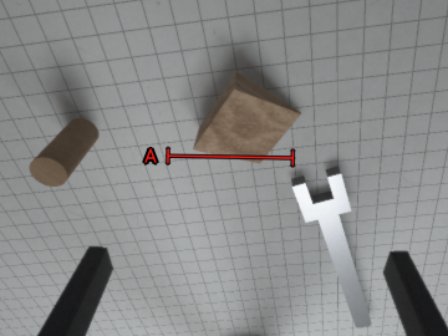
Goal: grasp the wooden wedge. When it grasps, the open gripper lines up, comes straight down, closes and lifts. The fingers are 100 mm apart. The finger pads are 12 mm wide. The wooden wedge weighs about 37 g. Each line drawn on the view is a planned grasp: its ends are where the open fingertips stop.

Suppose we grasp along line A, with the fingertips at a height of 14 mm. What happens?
It slips out of the fingers as they lift.
